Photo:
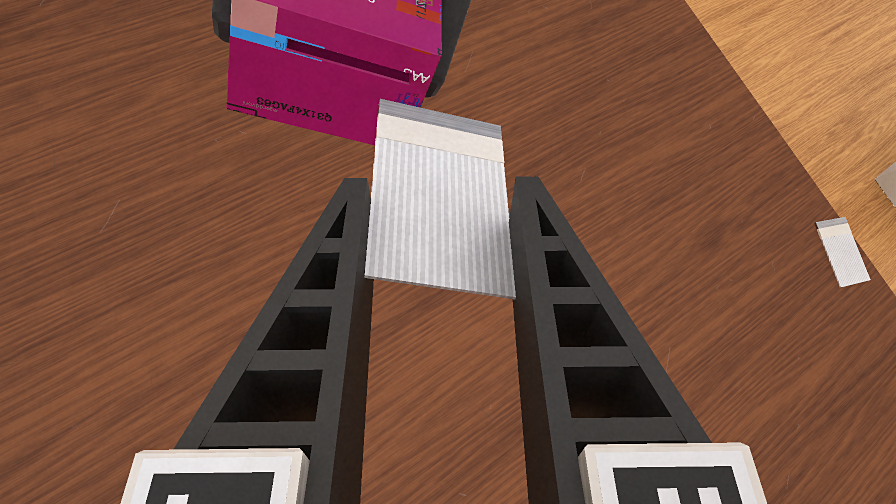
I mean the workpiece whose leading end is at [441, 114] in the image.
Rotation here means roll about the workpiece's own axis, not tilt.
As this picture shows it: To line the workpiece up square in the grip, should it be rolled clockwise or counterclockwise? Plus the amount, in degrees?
counterclockwise, 16.5°
